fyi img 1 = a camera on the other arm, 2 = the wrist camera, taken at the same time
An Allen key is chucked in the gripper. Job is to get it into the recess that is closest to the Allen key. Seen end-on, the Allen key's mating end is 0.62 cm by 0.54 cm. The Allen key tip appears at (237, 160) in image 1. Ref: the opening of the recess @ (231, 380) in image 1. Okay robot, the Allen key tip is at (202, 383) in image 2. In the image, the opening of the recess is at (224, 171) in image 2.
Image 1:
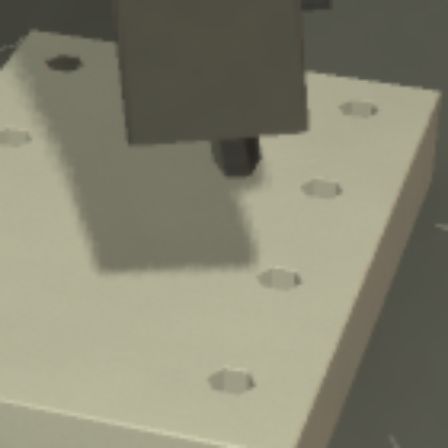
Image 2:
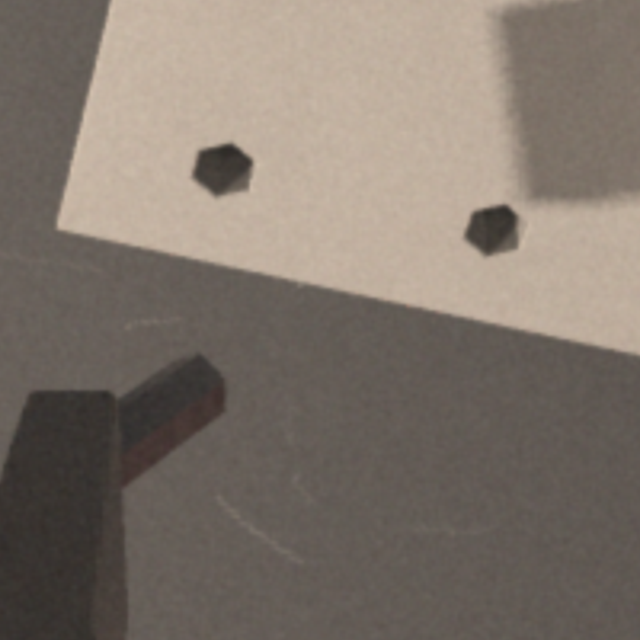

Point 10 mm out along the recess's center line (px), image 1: (235, 317)
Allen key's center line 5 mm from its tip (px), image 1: (234, 141)
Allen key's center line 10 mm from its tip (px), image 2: (127, 438)
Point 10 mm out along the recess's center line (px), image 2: (216, 229)
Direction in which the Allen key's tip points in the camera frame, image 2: [0.52, -0.20, 0.83]
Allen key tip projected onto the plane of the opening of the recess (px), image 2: (232, 163)
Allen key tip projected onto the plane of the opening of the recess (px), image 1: (224, 376)

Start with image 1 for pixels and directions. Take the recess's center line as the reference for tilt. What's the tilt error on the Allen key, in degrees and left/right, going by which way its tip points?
6.6° right

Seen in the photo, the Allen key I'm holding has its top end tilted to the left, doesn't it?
Yes

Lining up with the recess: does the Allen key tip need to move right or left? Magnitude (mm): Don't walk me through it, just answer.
Right, 1 mm

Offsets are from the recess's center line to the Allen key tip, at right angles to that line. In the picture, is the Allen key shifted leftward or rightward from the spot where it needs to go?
It's shifted leftward.

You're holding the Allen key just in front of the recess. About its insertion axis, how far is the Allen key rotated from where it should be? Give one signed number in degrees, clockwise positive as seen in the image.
-15.5°

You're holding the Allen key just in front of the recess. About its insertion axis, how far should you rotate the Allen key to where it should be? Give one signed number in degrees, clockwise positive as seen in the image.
+15.5°

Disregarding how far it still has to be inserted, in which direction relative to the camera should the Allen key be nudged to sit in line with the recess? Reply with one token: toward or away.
toward

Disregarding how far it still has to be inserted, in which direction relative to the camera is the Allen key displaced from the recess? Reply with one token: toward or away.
away

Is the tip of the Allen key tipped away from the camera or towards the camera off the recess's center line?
Away

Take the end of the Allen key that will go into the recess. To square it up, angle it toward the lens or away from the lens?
Toward the lens
